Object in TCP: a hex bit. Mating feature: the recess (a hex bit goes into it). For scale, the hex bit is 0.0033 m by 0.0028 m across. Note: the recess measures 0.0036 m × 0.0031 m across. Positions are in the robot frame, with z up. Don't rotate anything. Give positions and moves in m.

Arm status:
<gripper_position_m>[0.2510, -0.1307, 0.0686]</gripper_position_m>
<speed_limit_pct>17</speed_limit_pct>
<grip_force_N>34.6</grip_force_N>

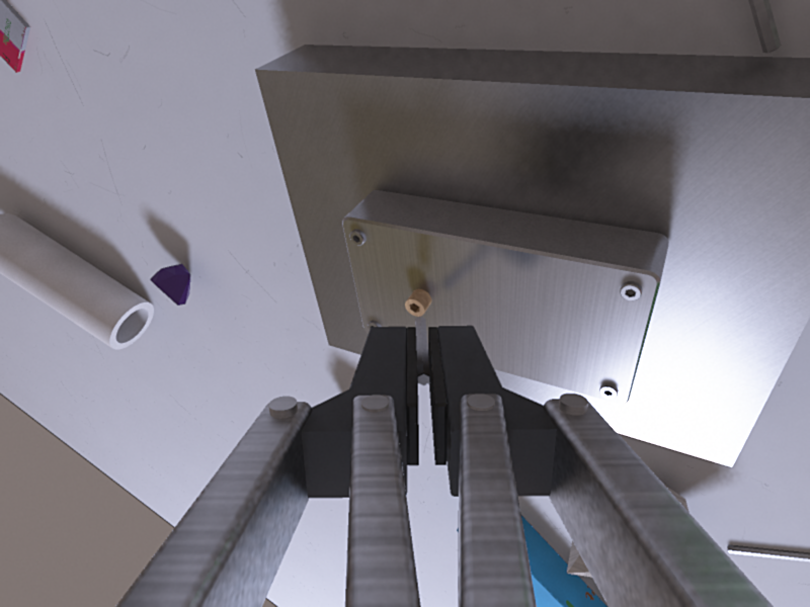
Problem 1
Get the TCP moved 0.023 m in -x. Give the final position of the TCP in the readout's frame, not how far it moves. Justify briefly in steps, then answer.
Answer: Now at [0.2510, -0.1307, 0.0686]
Move by [-0.0230, 0.0000, 0.0000]
x: 0.2510 - 0.0230 = 0.2280
y: -0.1307 + 0.0000 = -0.1307
z: 0.0686 + 0.0000 = 0.0686
=> [0.2280, -0.1307, 0.0686]
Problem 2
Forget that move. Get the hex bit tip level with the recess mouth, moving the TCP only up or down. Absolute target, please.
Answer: [0.2510, -0.1307, 0.0652]
